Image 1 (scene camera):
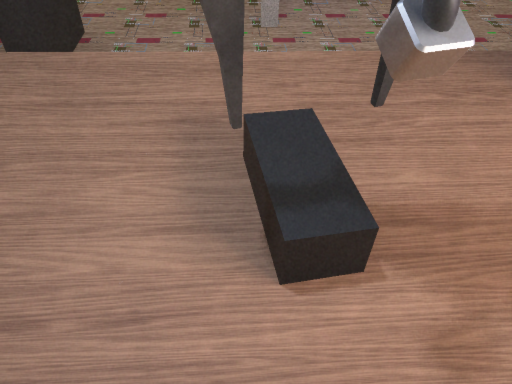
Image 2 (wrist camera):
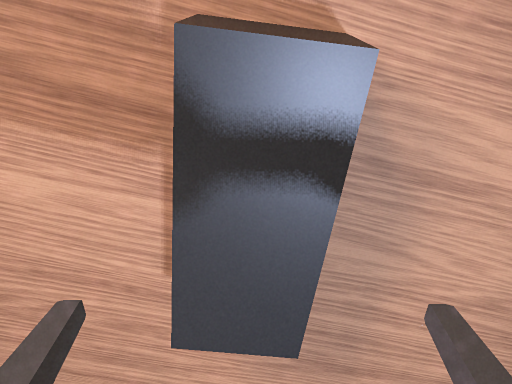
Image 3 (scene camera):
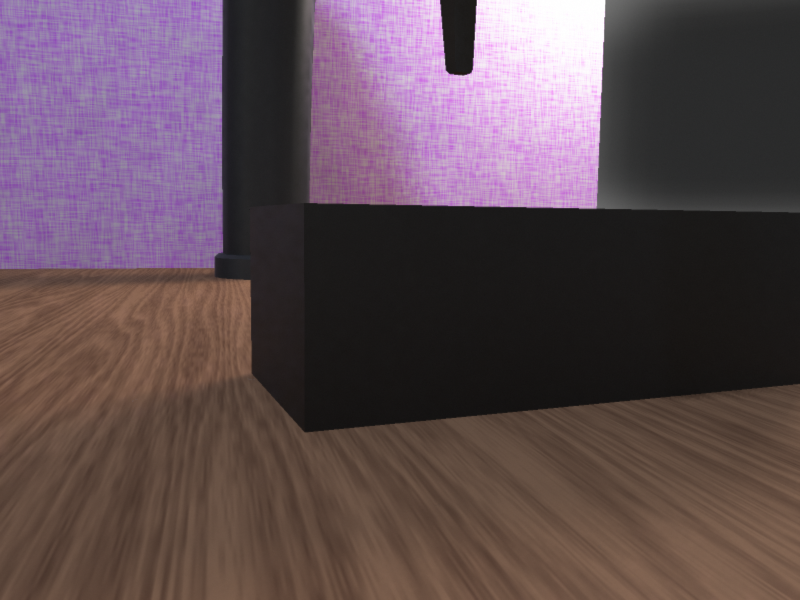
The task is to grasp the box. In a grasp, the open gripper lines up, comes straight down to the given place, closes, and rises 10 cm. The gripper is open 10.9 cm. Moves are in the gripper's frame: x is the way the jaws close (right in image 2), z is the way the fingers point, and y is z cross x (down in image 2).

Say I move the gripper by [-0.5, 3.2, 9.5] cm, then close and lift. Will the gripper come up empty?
No
